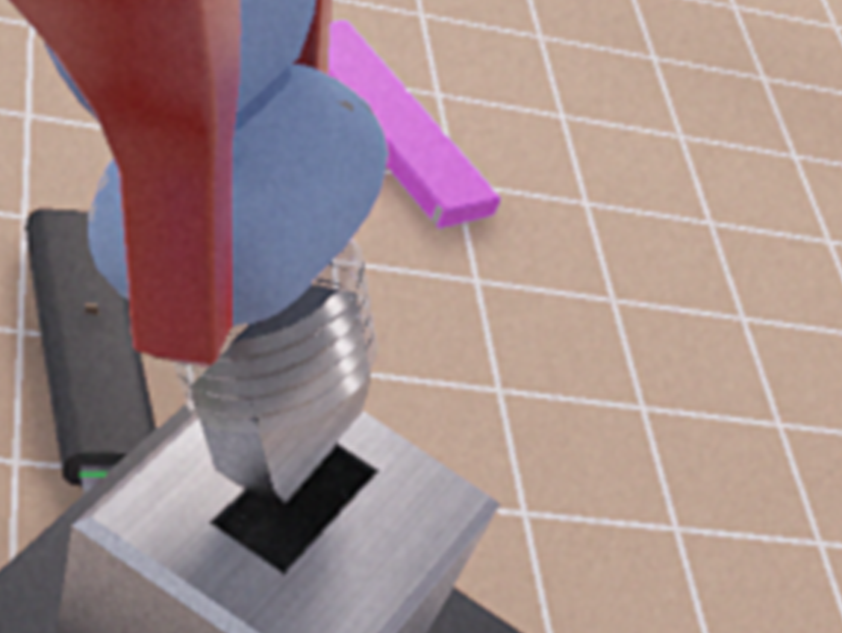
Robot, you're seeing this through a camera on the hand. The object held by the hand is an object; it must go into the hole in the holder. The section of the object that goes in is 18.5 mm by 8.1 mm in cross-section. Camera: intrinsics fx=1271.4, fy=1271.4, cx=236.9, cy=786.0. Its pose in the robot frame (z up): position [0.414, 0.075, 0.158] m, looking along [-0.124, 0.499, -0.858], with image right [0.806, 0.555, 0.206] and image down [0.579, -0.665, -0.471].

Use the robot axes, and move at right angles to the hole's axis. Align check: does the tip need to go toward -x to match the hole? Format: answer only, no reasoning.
no

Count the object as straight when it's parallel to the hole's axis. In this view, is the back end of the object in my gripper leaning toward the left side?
Yes

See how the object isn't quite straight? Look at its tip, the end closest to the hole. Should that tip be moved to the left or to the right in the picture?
Left

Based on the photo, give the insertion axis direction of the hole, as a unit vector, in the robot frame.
[0.00, 0.00, -1.00]

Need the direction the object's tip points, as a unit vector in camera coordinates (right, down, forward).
[0.23, 0.57, 0.79]

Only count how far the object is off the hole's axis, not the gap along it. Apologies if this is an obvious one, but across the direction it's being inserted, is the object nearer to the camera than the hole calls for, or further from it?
further

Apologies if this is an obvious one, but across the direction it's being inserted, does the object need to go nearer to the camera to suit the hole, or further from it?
nearer

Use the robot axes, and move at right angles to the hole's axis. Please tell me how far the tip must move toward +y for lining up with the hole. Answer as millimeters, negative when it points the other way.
-3.0

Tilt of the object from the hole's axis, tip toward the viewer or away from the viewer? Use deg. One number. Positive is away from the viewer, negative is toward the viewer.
0

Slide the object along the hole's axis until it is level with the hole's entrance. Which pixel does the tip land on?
(292, 468)

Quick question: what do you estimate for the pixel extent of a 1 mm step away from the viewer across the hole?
6.7

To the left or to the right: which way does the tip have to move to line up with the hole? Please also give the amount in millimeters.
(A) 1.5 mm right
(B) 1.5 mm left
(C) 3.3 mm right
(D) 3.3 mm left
A

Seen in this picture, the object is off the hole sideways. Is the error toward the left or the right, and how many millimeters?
Toward the left, 1.5 mm

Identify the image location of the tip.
(299, 449)

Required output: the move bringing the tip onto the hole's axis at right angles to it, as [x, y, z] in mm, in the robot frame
[2.6, -3.0, 0.0]

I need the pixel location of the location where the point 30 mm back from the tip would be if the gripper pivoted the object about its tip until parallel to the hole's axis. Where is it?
(383, 215)

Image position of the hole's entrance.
(297, 496)

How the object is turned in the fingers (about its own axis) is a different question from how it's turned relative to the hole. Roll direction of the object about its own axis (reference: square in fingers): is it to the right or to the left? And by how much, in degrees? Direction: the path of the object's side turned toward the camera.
left, 20°

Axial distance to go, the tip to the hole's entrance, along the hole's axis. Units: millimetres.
3.1 mm

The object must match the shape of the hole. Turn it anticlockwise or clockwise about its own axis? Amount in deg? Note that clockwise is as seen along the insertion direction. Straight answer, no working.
anticlockwise, 2°
